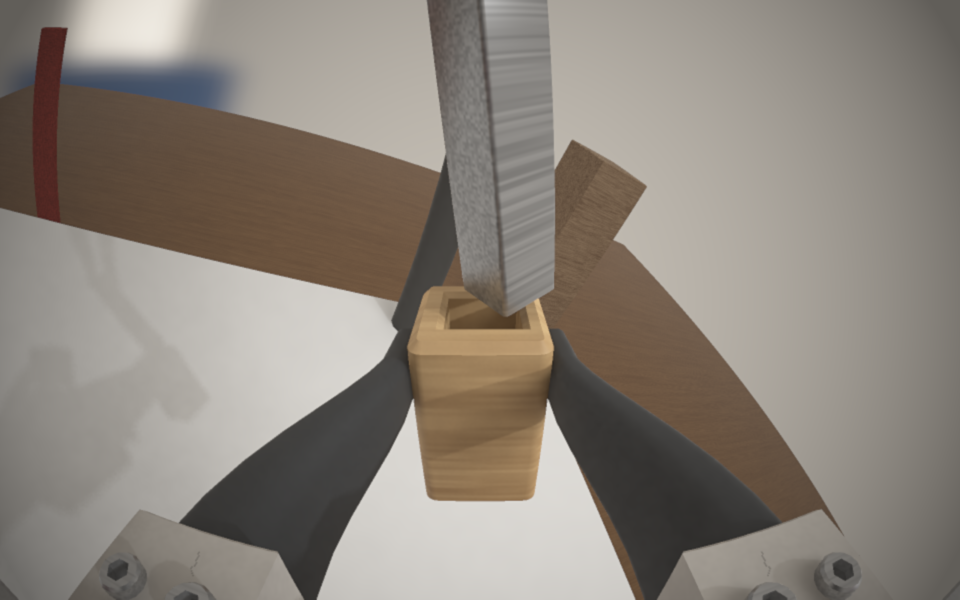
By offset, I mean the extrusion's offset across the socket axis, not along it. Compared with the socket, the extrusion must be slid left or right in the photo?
Left
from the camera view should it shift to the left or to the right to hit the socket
to the left
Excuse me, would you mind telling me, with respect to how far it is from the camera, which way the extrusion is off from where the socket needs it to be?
Too far from the camera
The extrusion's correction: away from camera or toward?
Toward the camera.
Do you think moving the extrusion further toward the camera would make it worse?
No
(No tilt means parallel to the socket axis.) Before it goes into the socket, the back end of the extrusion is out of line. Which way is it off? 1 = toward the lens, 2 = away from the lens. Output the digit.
1
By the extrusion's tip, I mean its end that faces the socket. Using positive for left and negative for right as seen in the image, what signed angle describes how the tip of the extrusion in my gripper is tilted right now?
-4.6°
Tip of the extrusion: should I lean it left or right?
Left.
